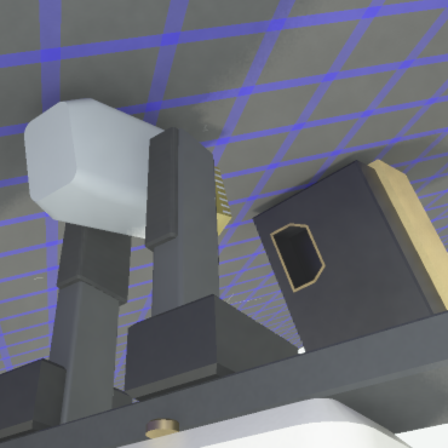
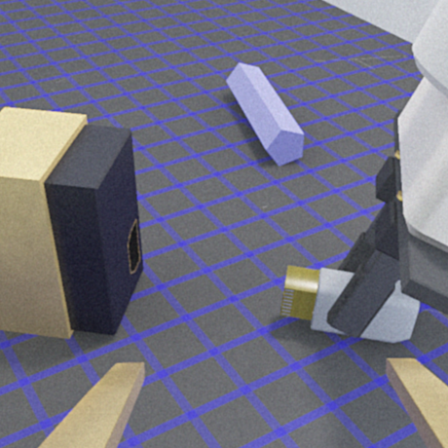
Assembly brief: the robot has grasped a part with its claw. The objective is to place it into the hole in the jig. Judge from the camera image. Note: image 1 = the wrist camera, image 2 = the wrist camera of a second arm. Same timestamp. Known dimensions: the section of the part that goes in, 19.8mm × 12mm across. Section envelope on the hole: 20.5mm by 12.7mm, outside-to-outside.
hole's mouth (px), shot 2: (133, 249)
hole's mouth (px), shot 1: (298, 254)
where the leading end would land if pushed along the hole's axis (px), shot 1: (312, 225)
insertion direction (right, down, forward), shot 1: [0.59, 0.19, 0.79]
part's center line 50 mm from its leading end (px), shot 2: (405, 313)
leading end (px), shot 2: (283, 293)
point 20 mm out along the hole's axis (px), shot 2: (180, 255)
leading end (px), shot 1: (207, 201)

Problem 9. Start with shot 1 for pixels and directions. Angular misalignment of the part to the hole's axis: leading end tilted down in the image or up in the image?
down

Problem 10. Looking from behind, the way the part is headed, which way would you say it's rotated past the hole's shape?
Clockwise.

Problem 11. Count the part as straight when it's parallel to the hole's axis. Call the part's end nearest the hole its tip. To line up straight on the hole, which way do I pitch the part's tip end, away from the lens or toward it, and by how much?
Away from the lens, 2°

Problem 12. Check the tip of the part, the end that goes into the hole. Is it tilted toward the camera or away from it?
Toward the camera
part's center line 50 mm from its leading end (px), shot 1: (61, 154)

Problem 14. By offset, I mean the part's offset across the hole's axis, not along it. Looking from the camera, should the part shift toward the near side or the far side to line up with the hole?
Far side

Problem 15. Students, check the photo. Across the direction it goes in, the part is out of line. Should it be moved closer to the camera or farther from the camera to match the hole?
Farther
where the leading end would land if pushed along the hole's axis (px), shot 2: (129, 274)
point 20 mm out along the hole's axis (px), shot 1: (271, 250)

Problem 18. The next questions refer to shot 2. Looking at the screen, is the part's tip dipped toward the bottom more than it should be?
No

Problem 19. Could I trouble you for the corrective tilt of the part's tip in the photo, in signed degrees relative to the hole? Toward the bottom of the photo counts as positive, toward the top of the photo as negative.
+3°
